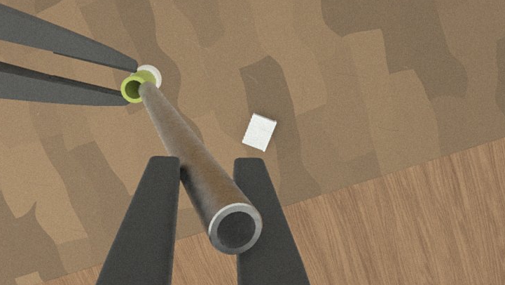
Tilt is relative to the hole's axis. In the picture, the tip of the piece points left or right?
left

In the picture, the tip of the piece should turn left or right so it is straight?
right

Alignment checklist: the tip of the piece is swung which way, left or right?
left

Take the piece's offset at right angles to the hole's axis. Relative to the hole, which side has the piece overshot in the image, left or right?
Right
